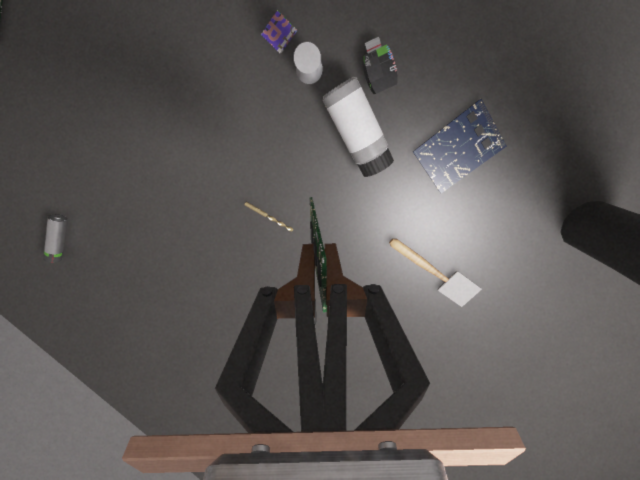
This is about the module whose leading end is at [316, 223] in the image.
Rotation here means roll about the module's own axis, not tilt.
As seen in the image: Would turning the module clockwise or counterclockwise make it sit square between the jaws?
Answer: clockwise
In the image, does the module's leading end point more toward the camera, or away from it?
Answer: toward
